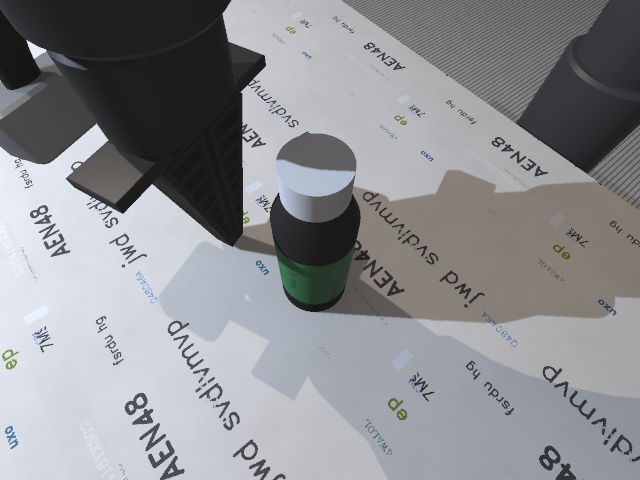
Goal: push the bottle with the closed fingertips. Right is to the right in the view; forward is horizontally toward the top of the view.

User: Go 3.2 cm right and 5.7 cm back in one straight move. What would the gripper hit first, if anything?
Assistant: The bottle
